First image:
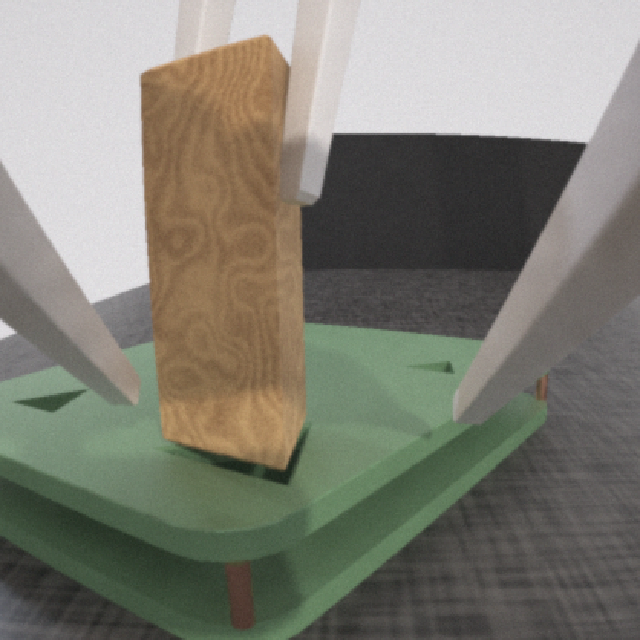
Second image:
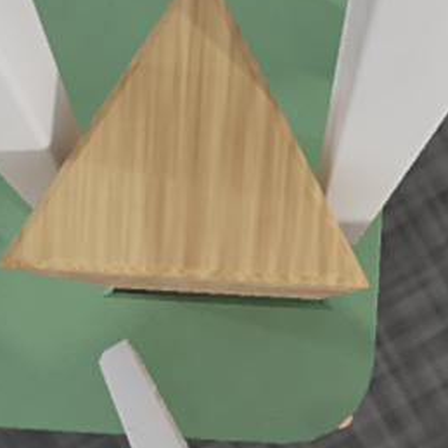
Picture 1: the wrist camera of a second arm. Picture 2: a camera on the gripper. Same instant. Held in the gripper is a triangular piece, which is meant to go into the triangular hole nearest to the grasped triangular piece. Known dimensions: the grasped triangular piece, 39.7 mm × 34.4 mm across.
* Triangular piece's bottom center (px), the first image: x=251, y=443
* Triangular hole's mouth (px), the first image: x=250, y=449
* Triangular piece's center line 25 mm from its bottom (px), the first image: x=245, y=343
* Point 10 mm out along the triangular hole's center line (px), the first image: x=248, y=410
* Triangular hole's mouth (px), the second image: x=220, y=236
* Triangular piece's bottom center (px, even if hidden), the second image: x=220, y=234
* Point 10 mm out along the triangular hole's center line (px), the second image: x=218, y=232
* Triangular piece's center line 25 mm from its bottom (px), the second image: x=215, y=223
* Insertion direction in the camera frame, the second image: [0.00, 0.02, 1.00]
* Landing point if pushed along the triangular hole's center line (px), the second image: x=220, y=234
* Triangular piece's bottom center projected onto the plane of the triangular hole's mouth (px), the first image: x=251, y=448
